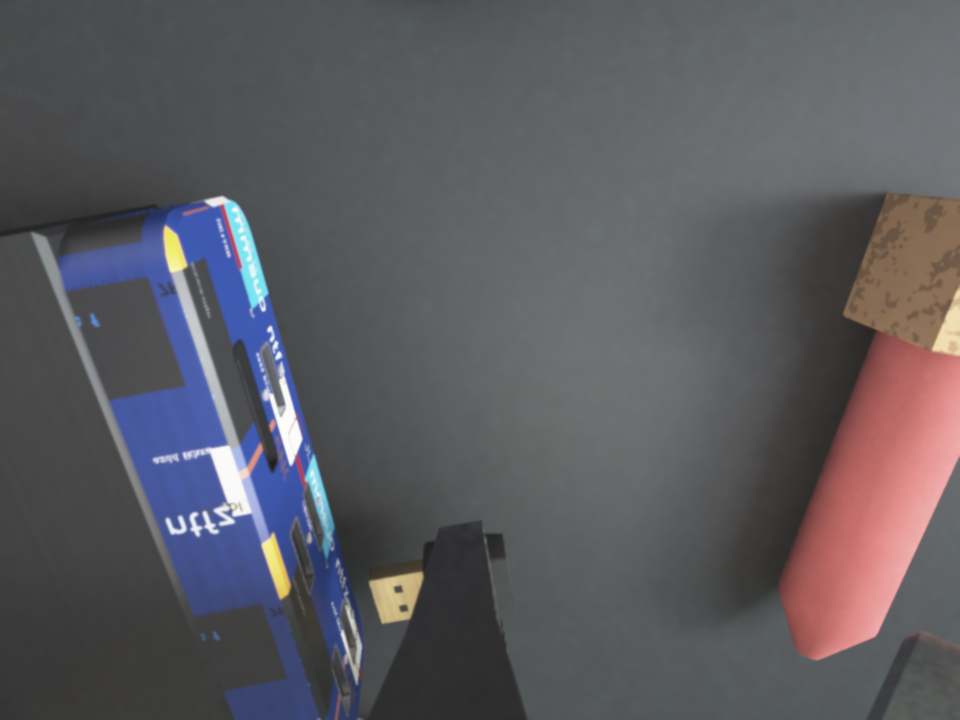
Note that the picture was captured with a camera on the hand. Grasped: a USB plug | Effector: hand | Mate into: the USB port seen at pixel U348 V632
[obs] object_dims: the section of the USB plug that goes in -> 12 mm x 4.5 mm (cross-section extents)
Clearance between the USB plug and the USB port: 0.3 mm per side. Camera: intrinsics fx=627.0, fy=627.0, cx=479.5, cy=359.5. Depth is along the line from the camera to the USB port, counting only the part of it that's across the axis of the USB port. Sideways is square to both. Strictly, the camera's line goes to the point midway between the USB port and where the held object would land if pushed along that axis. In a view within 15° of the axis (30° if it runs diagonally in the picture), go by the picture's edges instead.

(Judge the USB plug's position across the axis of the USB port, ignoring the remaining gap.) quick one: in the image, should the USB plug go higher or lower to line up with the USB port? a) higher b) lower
b
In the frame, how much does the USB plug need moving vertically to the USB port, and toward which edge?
6.2 mm, toward the bottom edge
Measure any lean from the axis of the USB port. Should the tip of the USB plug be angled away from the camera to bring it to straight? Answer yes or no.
no
